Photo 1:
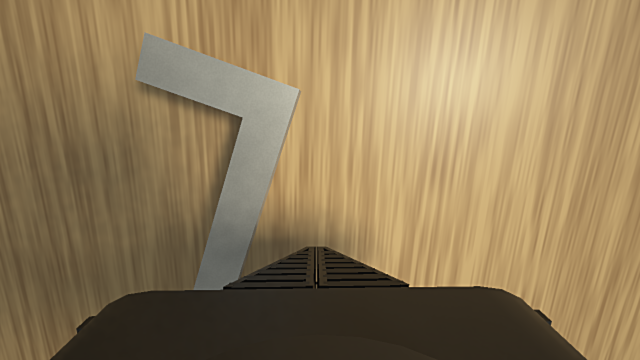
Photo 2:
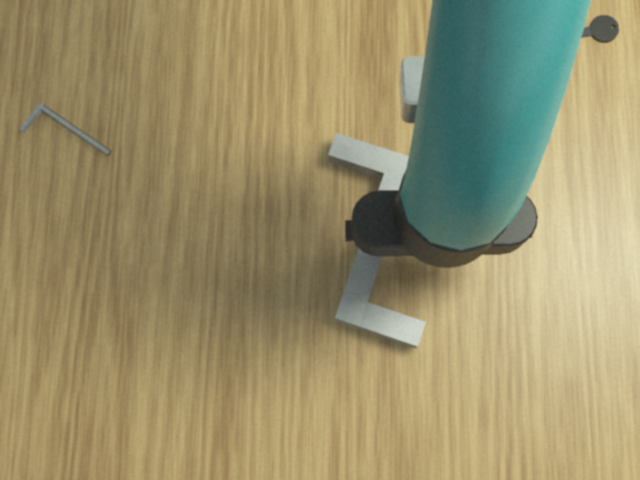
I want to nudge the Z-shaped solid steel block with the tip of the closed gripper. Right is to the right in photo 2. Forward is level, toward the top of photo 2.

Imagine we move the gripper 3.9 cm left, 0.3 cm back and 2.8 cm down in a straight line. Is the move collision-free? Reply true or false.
false
